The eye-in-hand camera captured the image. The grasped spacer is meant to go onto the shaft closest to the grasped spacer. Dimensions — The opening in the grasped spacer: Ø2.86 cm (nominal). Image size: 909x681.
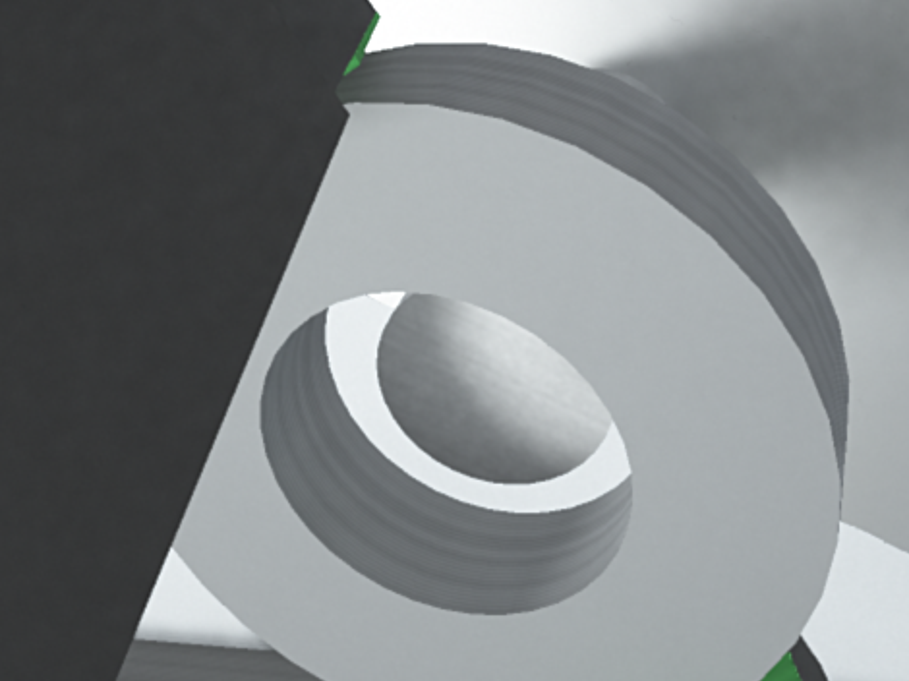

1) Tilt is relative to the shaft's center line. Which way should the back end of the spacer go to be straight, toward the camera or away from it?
Toward the camera, by 2.2°.
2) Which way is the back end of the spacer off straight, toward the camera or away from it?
Away from the camera, by 2.2°.
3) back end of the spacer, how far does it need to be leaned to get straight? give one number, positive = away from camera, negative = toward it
-2.2°
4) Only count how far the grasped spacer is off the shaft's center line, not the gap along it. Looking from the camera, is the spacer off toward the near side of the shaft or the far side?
Near side
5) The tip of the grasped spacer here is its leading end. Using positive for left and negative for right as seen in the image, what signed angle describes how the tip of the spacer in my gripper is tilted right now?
-2.4°
